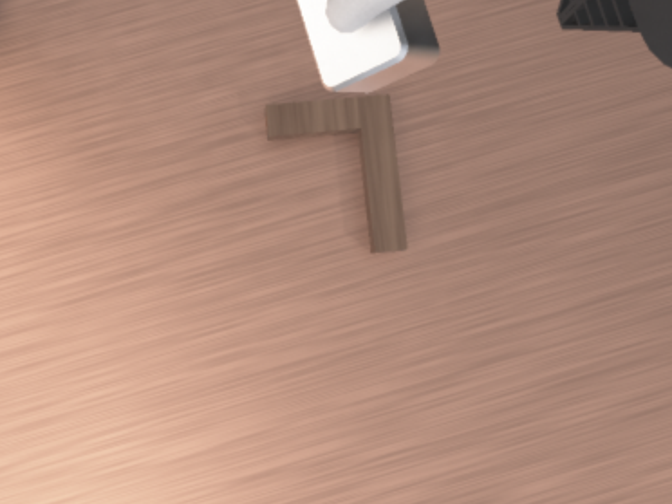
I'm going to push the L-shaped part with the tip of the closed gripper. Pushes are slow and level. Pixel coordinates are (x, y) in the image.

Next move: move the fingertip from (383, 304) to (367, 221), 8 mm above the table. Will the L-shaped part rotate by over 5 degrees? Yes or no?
No
